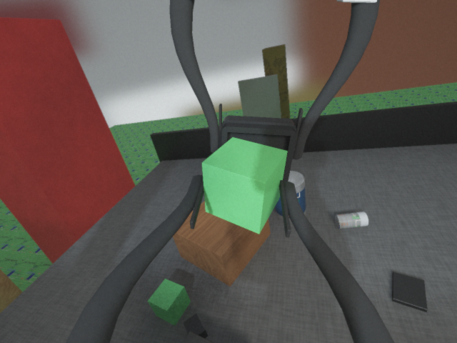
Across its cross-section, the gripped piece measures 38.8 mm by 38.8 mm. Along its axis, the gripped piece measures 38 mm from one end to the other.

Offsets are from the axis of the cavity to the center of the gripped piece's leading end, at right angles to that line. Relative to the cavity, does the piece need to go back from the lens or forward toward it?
Back from the lens, 2.0 mm.

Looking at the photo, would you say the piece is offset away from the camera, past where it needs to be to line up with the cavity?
No

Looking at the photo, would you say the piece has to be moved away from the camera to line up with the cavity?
Yes

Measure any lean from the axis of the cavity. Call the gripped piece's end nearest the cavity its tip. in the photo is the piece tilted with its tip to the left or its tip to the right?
right

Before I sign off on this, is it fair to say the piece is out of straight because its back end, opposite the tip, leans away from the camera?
Yes

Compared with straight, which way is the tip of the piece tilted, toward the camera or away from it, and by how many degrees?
Toward the camera, 2.7°

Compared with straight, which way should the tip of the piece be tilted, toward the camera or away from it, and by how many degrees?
Away from the camera, 2.7°
